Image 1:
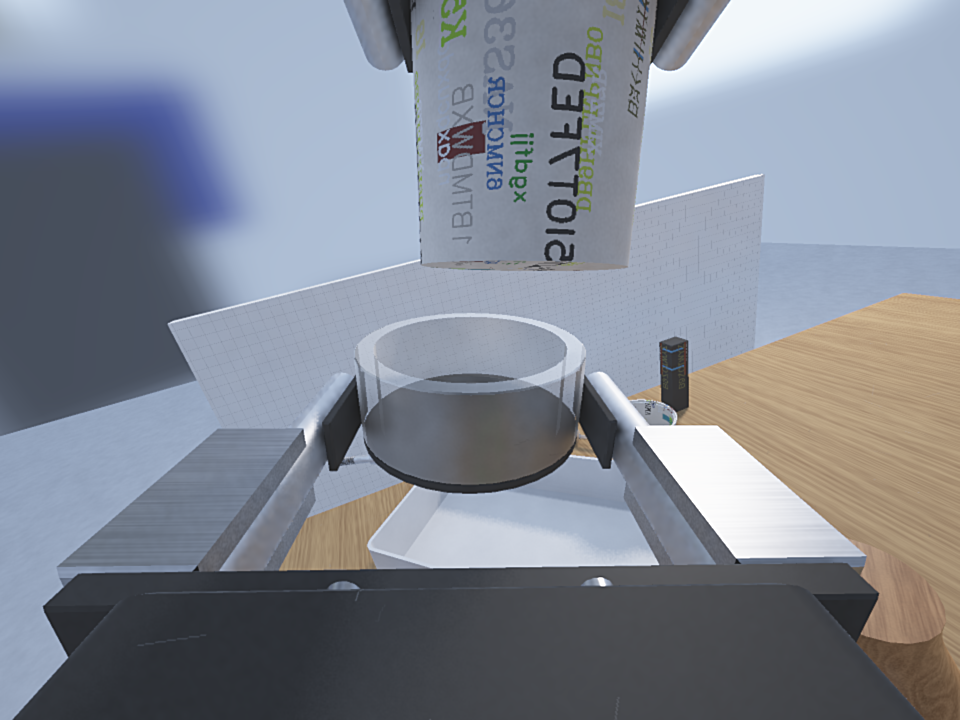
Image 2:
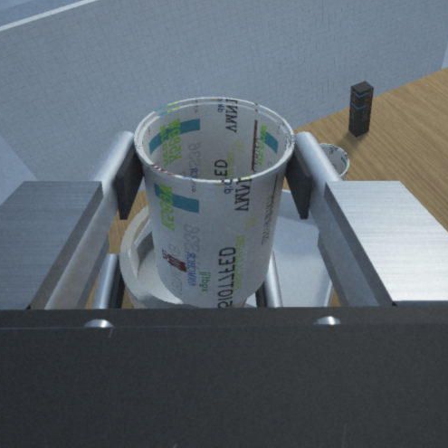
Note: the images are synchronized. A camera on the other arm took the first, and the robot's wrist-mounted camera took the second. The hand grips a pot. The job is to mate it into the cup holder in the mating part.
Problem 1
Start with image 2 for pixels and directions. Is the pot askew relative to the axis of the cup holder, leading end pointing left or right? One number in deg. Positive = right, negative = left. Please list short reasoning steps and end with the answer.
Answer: Leading end at [213, 255]
50 mm back along its center line: [214, 166]
If it were straight, that would be at [213, 185]
The difference has a component of 2.7 px right
At about 2.69 px/mm, that's 2.7 / 2.69 = 1.0 mm
Its tail end leans asin(1.0 / 50) = 1° that way, so its leading end points left
Final answer: -1
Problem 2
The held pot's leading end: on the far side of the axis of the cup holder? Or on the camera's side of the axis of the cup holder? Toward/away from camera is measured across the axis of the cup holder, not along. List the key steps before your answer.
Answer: Image 2: leading end at [213, 255], cup holder at [188, 244]
Image 1: leading end at [521, 267], cup holder at [470, 342]
Let g be the gap along the axis, d the offset away from image 2's camera, and s the offset to the right in image 2
s ≈ 11.9 mm
In image 2 it looks -5.8 mm out along the axis: 0.5 g + 0.87 d - 0.05 s = -5.8
In image 1 it looks 19.0 mm out along the axis: 0.94 g + 0.33 d + 0.01 s = 19.0
Solving: g = 27.8 mm, d = -22.0 mm
Final answer: camera's side
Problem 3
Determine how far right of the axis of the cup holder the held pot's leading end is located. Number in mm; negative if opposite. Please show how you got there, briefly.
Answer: Leading end at [213, 255], cup holder at [188, 244]
Gap along the axis ≈ 27.8 mm
Pushed straight in, it lands at [213, 283]
Its miss has a component of 22.8 px right
Scale that way ≈ 1.91 px/mm
Offset = 22.8 / 1.91 = 11.9 mm
Final answer: 11.9
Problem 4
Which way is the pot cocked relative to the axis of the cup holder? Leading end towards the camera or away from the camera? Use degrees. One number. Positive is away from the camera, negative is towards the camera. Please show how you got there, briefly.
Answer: If it were straight, the pot would be seen about 28° from end-on
It's seen about 40° from end-on
Its tail end leans 40 - 28 = 12° away from the camera, so its leading end points towards the camera
Final answer: -12
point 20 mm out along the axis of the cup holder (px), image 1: [470, 281]
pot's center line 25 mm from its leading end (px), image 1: [525, 160]
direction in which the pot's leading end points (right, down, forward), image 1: [-0.01, 0.98, 0.18]
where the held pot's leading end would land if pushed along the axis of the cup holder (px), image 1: [517, 368]
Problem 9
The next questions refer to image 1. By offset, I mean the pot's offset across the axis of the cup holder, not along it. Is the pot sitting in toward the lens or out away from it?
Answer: in
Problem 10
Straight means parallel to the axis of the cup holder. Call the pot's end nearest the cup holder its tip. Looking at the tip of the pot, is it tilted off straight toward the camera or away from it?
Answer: Toward
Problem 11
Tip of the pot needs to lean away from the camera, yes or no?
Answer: Yes
